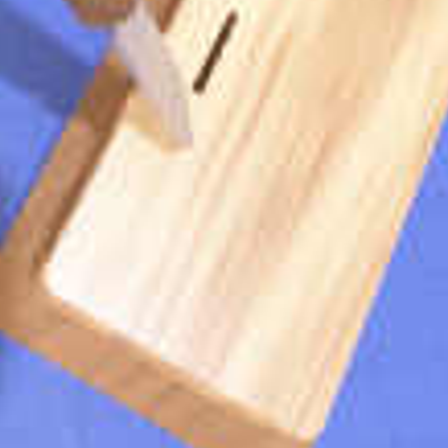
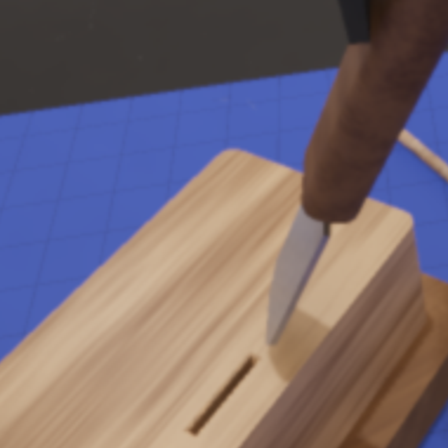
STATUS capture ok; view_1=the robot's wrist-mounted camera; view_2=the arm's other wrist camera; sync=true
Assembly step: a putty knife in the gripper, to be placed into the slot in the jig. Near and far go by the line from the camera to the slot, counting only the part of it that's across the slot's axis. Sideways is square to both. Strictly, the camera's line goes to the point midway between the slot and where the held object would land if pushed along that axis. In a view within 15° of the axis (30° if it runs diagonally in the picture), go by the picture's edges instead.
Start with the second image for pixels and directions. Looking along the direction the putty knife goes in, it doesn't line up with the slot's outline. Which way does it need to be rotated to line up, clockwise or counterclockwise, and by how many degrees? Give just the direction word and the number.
clockwise 34
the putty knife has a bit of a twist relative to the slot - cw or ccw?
ccw
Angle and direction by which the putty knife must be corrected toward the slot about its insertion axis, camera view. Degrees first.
34° clockwise
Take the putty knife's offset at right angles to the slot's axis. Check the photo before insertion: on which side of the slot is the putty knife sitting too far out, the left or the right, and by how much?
The right, 13 mm
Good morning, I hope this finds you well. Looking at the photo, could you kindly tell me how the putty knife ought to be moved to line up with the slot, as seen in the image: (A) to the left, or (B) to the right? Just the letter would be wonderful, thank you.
A
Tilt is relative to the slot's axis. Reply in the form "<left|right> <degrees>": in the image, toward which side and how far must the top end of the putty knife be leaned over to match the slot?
left 16
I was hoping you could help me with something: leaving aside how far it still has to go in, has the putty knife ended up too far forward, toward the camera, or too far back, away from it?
back
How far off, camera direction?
11 mm too far from the camera.
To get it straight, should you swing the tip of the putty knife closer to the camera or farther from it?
closer
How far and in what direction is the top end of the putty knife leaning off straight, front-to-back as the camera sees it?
22° toward the camera
